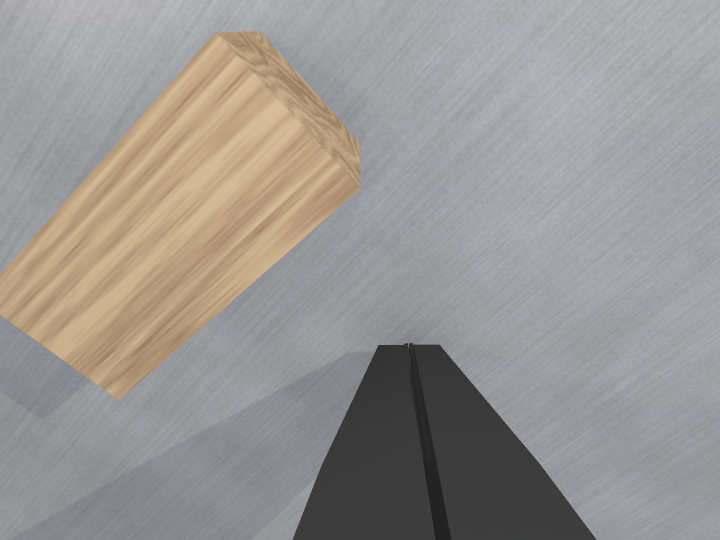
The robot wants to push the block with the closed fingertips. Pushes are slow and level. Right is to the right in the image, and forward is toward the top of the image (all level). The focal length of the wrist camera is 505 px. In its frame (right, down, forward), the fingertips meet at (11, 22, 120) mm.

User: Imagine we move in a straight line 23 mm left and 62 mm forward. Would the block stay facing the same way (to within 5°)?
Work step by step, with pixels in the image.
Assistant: The push goes from (407, 364) to (299, 89).
In the image, it goes mostly up.
The center of mass is at (190, 212). Projected to the push's height, it's at (207, 194).
The push's line passes right of the center of mass.
Pushing up, right of the center of mass, turns it counterclockwise.
Answer: No
